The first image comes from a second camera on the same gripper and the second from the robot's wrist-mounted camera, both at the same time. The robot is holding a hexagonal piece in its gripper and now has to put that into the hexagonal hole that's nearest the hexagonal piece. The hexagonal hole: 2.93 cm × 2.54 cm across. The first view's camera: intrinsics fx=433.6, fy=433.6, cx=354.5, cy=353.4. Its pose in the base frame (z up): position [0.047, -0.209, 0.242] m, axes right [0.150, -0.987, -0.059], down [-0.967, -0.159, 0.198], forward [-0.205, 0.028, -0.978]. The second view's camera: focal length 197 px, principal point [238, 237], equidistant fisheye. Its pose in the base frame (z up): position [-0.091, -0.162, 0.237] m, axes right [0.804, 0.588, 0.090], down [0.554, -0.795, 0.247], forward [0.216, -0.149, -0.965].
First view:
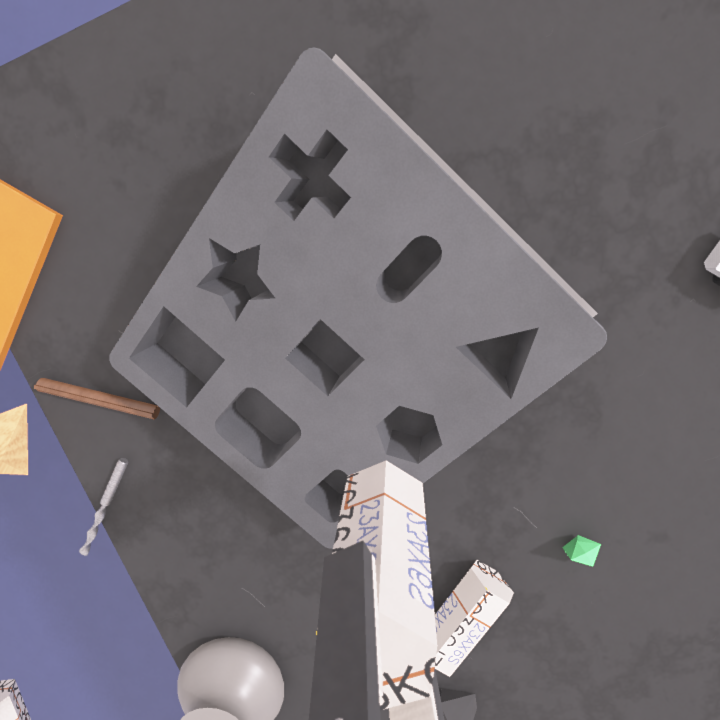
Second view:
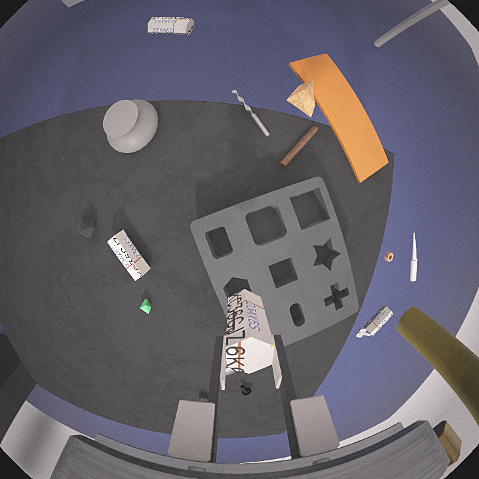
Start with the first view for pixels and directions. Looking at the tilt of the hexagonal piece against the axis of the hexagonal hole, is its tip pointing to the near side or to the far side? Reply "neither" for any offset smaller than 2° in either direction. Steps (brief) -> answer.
If it were straight, the hexagonal piece would be seen about 40° from end-on
It's seen about 35° from end-on
Its back end leans 40 - 35 = 5° to the near side, so its tip points to the far side
So: Far side
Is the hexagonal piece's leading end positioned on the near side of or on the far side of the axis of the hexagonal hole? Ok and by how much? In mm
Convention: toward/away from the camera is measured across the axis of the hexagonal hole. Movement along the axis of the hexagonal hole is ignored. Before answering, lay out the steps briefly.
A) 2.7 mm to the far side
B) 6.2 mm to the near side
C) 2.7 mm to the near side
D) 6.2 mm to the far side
The first view: tip at [383, 498], hexagonal hole at [408, 435]
The second view: tip at [244, 305], hexagonal hole at [237, 290]
Let g be the gap along the axis, d the offset away from the first view's camera, and s the offset to the right in the first view
s ≈ -4.6 mm
In the first view it looks 21.8 mm out along the axis: 0.53 g + 0.85 d + 0.02 s = 21.8
In the second view it looks 11.8 mm out along the axis: 0.3 g - 0.58 d + 0.76 s = 11.8
Solving: g = 45.7 mm, d = -2.7 mm
So: C
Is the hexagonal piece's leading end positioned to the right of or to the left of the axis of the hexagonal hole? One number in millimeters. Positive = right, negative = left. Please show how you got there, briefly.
Tip at [383, 498], hexagonal hole at [408, 435]
Gap along the axis ≈ 45.9 mm
Pushed straight in, it lands at [399, 427]
Its miss has a component of 10.8 px left
Scale that way ≈ 2.36 px/mm
Offset = 10.8 / 2.36 = 4.6 mm
So: -4.6
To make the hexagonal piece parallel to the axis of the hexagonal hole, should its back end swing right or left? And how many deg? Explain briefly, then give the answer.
Tip at [383, 498]
30 mm back along its center line: [379, 566]
If it were straight, that would be at [366, 571]
The difference has a component of 11.9 px right
At about 3.78 px/mm, that's 11.9 / 3.78 = 3.1 mm
Its back end leans asin(3.1 / 30) = 6° that way, so its tip points left
So: 6° left
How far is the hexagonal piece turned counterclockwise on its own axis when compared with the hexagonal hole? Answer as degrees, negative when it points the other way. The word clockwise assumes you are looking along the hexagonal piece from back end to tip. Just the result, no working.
-21
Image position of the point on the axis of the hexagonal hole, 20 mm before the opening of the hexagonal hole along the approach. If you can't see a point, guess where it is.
[403, 462]
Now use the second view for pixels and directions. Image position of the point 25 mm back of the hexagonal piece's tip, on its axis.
[246, 323]
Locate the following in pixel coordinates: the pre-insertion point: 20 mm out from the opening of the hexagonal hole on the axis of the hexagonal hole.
[237, 297]
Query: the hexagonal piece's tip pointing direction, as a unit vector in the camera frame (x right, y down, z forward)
[-0.02, -0.17, 0.98]
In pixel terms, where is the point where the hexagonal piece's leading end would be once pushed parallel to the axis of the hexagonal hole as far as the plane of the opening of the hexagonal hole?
[242, 288]
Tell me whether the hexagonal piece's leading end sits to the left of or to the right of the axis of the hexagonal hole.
Right
